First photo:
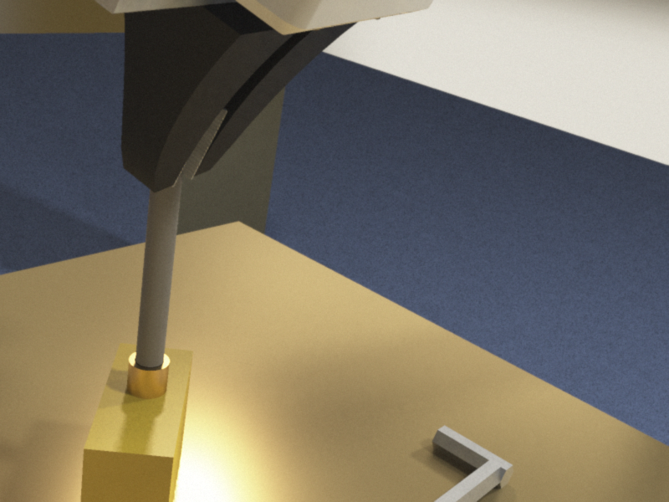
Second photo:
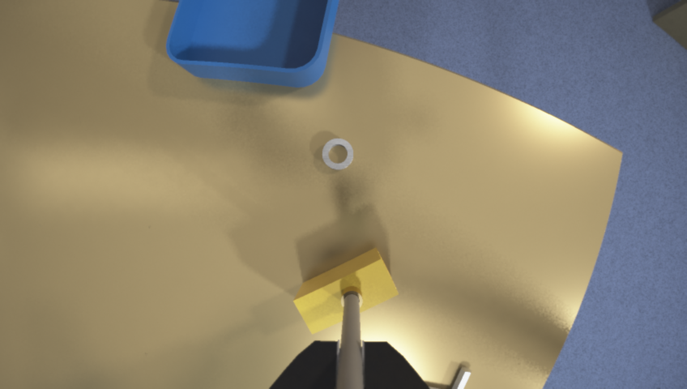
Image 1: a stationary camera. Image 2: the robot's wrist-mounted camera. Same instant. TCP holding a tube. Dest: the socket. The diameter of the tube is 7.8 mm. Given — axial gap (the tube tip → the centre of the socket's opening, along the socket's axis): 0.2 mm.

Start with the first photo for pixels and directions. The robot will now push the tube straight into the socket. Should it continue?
Yes. It's lined up and straight, so push it straight in.
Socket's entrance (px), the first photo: (149,360)
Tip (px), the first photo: (149,359)
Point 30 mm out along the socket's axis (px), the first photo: (158,262)
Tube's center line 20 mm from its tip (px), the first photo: (155,296)
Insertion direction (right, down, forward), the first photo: [-0.16, 0.91, 0.38]
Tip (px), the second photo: (351,301)
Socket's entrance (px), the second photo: (351,301)
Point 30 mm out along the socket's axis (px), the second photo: (351,322)
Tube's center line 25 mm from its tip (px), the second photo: (351,318)
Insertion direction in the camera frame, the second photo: [0.03, -0.01, 1.00]
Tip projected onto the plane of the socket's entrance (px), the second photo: (351,301)
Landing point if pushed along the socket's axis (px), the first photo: (149,360)

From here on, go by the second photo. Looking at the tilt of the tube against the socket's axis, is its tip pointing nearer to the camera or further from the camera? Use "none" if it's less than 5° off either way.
none

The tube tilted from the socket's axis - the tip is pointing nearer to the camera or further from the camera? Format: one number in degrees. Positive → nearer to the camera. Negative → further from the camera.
0
